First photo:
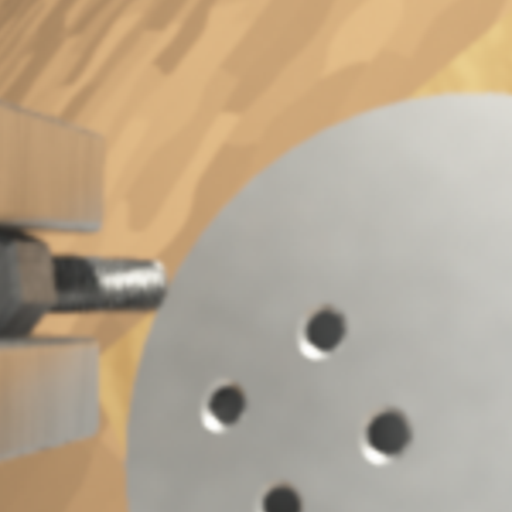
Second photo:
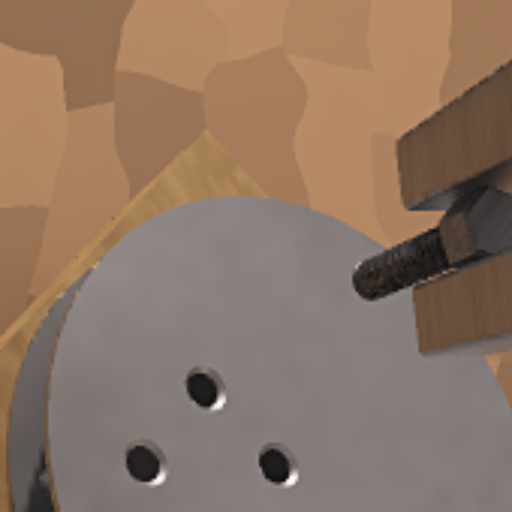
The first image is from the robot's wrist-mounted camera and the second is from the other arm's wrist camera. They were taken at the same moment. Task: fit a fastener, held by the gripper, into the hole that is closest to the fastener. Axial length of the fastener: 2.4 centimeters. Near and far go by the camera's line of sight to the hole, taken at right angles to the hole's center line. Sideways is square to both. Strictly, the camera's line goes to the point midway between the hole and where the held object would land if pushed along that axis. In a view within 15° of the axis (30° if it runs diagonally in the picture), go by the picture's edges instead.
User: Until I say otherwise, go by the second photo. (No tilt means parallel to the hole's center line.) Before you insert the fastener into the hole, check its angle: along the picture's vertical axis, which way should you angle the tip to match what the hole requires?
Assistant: Down
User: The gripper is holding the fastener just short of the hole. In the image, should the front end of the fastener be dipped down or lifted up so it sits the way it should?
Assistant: down
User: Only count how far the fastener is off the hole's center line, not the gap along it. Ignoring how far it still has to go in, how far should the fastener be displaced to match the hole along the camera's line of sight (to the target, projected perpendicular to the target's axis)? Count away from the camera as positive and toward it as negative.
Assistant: +2.5 mm
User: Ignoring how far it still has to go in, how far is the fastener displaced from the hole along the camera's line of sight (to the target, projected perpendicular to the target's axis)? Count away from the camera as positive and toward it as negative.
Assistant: -2.5 mm
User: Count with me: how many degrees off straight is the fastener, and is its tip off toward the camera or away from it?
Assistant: 7 degrees, away from the camera.
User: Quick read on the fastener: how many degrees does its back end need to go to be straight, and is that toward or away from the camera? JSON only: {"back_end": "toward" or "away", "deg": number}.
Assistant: {"back_end": "away", "deg": 7}
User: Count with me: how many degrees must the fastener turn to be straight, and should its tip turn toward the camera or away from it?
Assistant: 7 degrees, toward the camera.
